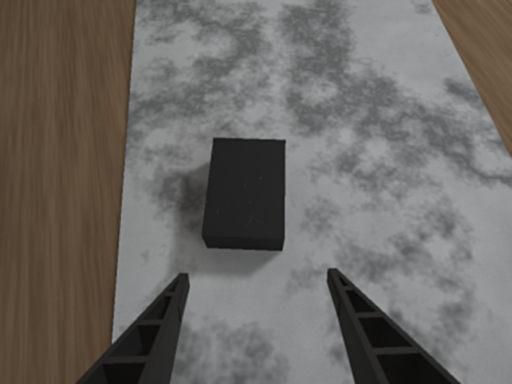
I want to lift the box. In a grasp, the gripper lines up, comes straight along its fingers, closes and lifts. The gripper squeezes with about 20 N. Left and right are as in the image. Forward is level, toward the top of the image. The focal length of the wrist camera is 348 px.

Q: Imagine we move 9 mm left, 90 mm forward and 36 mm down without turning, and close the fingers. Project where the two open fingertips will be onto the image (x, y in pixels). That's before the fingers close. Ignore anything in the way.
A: (197, 152) and (291, 148)

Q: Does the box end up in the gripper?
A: No.
